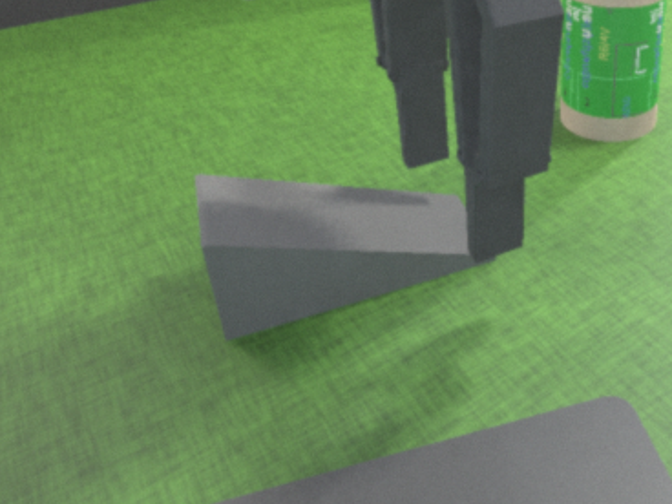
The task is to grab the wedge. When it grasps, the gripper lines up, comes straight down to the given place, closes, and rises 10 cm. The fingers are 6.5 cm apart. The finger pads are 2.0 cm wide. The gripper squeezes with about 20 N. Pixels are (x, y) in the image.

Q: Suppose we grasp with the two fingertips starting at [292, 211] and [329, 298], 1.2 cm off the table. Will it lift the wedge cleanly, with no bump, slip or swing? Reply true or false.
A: true
